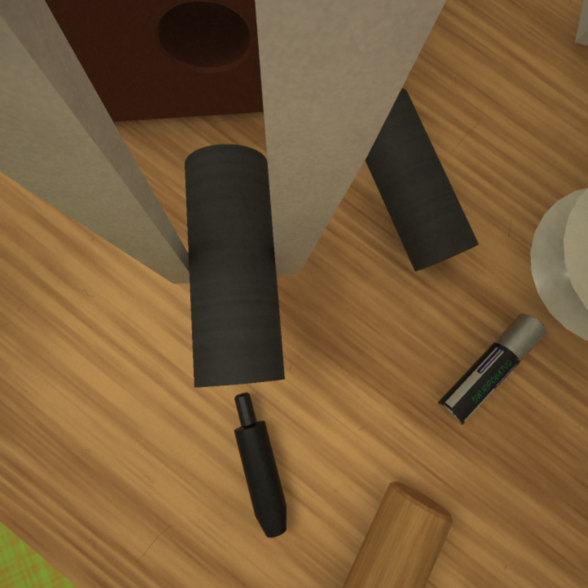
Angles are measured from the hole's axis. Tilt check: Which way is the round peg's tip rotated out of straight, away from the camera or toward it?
The tip is rotated 3° away from the camera.
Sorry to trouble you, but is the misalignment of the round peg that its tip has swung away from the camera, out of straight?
Yes
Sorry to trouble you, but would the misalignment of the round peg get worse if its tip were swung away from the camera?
Yes
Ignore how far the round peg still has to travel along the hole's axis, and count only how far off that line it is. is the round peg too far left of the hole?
no
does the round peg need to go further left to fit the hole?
yes
